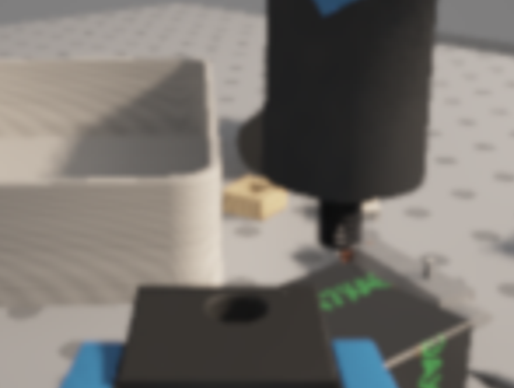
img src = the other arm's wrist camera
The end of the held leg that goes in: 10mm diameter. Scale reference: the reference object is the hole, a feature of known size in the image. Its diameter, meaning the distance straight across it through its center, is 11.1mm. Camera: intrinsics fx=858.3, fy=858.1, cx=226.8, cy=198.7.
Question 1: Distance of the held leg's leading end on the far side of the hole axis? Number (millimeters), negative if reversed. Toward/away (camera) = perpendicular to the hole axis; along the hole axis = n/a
23.6
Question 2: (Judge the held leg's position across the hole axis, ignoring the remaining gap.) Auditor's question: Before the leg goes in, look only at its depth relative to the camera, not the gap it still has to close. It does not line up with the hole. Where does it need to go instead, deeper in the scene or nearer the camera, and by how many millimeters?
Nearer the camera, 23.6 mm
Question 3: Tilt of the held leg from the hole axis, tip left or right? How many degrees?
0.0°
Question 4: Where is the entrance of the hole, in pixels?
(236, 307)
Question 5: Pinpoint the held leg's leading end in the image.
(338, 242)
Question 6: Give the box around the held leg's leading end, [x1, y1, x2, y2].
[315, 233, 361, 251]
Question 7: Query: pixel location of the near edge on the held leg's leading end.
(339, 251)
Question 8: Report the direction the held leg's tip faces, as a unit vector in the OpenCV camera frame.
[0.00, 0.93, 0.36]
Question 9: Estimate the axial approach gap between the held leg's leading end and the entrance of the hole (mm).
3.6 mm
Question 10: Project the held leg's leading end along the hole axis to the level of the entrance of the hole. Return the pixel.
(337, 258)
